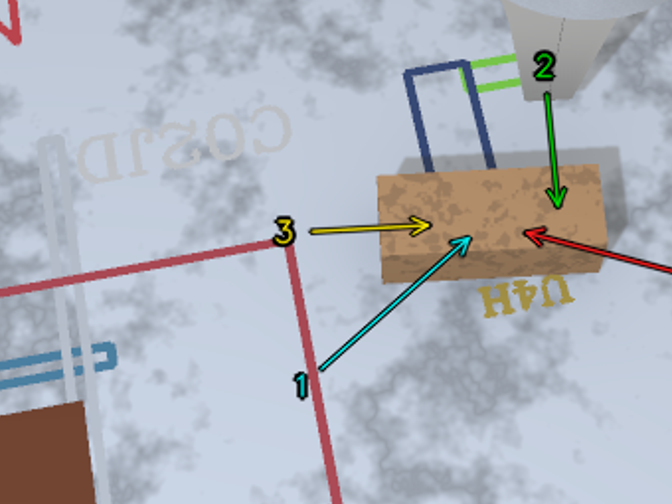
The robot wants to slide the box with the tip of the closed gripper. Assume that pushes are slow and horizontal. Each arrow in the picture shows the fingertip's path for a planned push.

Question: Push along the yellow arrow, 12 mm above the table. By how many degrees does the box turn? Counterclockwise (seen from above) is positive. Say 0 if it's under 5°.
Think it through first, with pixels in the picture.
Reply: The push goes from (311, 231) to (428, 225).
In the picture, it goes mostly right.
The center of mass is at (489, 224).
The push's line passes through the center of mass.
Pushing right, through the center of mass, slides it with almost no turn.
Answer: 0
